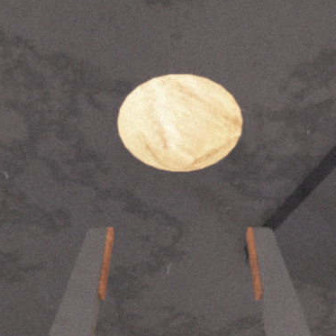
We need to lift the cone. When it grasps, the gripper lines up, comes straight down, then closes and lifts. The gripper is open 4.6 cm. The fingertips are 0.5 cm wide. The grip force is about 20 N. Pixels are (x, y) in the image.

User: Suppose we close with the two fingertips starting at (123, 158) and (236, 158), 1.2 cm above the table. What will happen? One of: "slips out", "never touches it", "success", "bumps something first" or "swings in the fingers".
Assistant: slips out
